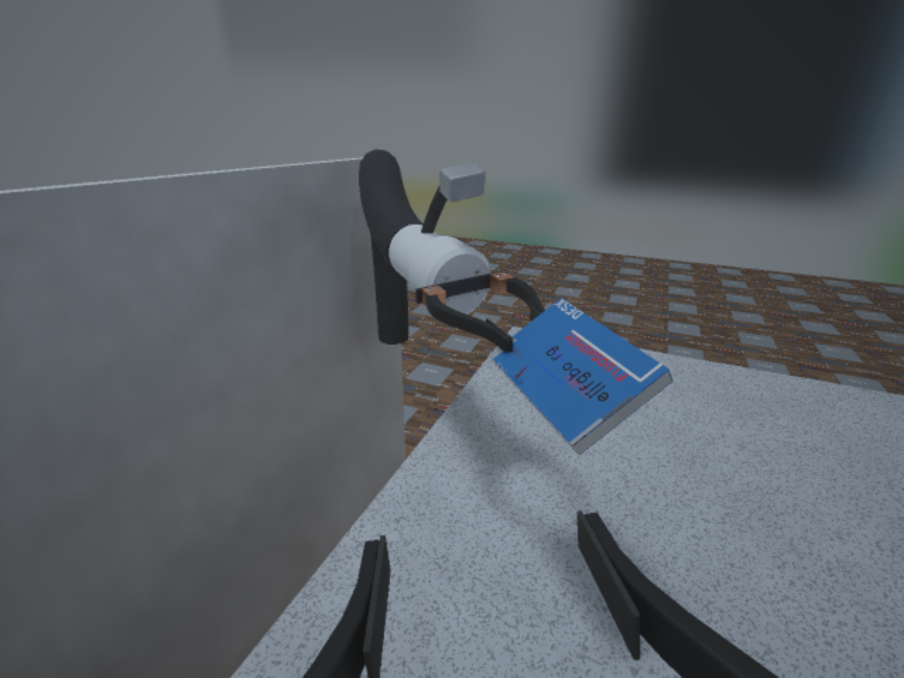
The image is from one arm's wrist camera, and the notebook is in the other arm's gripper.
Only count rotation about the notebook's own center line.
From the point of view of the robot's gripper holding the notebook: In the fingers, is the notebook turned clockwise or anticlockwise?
clockwise
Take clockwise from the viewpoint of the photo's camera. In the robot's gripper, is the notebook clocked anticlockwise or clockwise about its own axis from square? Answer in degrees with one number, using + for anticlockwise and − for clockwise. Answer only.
31
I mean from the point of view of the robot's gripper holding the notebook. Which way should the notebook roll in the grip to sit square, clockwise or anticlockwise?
anticlockwise
